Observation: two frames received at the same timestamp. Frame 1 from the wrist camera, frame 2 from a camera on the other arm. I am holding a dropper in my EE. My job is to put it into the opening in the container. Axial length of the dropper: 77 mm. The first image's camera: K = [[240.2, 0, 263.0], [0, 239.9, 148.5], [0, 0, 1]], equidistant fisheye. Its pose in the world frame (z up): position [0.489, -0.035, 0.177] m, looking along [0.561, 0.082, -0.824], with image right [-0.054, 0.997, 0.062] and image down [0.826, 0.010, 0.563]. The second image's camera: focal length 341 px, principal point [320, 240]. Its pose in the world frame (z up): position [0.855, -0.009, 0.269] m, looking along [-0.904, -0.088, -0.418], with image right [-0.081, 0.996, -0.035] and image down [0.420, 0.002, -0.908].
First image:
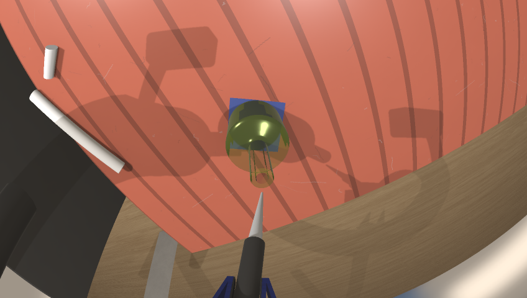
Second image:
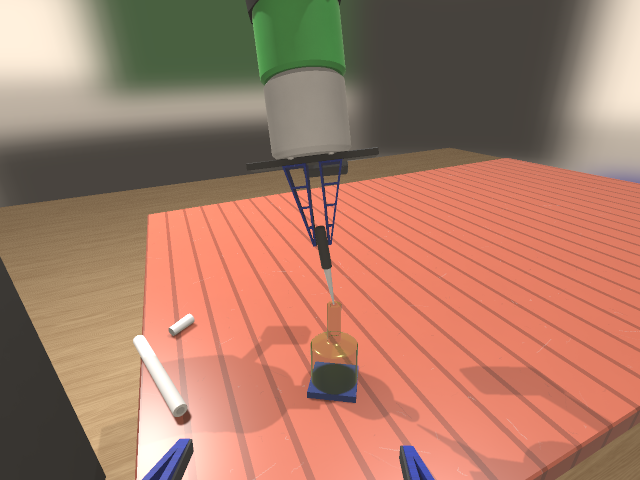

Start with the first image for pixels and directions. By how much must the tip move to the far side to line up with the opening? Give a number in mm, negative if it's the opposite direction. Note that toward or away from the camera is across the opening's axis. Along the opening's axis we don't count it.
-8
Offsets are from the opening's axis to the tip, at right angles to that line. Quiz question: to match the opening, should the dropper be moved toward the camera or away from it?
Toward it
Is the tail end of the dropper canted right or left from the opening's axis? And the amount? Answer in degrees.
9 degrees left
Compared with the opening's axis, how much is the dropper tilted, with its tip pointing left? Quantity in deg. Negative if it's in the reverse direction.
-9
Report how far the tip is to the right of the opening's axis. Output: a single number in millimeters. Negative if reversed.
-1
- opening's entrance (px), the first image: [262, 178]
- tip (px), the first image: [262, 192]
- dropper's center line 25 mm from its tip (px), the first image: [257, 222]
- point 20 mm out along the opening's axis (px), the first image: [265, 199]
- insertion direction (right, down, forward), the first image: [-0.08, -0.44, 0.89]
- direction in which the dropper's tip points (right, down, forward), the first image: [0.08, -0.45, 0.89]
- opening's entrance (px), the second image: [334, 304]
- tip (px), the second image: [333, 304]
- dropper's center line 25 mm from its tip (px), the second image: [329, 280]
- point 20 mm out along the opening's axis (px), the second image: [334, 285]
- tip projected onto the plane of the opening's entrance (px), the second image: [333, 308]
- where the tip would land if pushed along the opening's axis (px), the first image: [261, 189]
